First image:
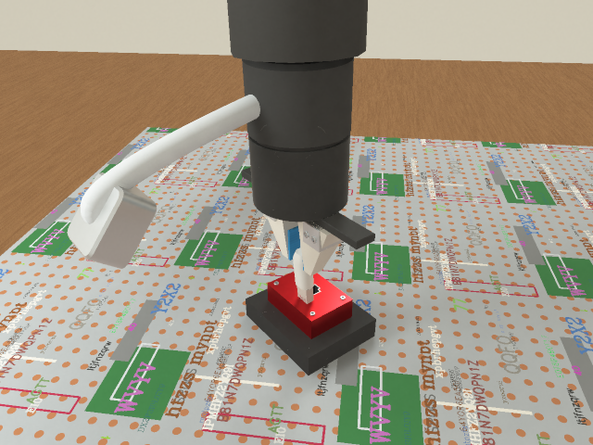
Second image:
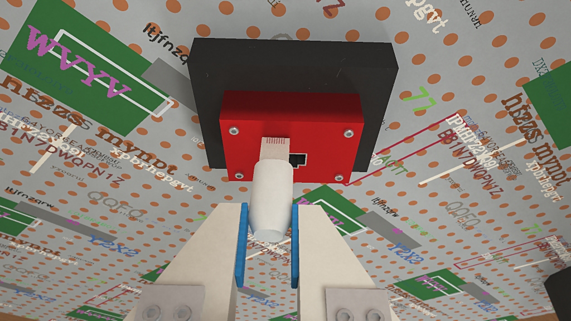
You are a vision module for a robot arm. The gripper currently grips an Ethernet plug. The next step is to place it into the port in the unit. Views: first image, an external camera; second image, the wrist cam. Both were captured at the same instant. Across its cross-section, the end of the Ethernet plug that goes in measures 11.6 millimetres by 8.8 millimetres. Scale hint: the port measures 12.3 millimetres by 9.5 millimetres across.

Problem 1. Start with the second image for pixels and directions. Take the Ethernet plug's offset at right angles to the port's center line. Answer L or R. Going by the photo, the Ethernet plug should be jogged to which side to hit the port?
R

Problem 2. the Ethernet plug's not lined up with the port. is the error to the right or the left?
to the left

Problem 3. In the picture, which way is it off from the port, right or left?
left

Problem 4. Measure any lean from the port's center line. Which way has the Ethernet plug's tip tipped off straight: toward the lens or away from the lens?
Away from the lens, by 6°.

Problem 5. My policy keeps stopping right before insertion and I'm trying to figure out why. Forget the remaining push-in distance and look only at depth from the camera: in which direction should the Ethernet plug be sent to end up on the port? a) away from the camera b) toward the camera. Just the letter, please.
a

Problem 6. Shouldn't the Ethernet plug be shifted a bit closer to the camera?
No

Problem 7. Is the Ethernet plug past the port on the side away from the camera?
No
